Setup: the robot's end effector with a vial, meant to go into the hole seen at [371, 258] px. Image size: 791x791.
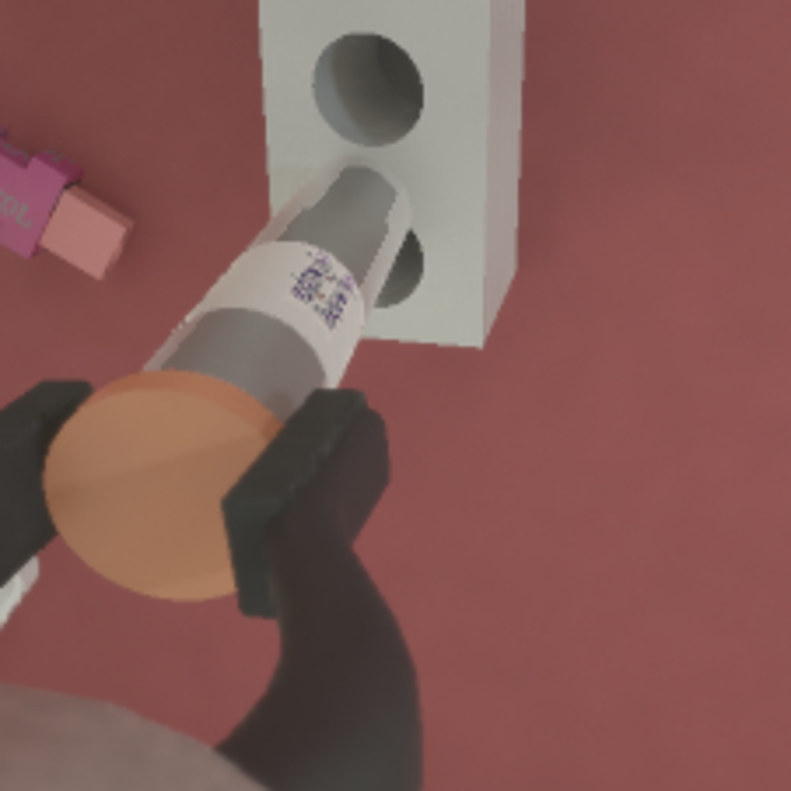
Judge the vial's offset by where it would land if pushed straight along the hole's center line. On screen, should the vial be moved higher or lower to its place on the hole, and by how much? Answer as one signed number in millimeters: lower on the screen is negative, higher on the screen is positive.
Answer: -14.3 mm
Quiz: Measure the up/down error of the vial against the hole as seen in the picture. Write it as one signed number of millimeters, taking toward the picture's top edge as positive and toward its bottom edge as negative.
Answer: +14.3 mm
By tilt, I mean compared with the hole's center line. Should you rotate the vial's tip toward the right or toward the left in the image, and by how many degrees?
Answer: Toward the right, 5°
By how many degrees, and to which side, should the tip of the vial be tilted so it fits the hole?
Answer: 5° to the right
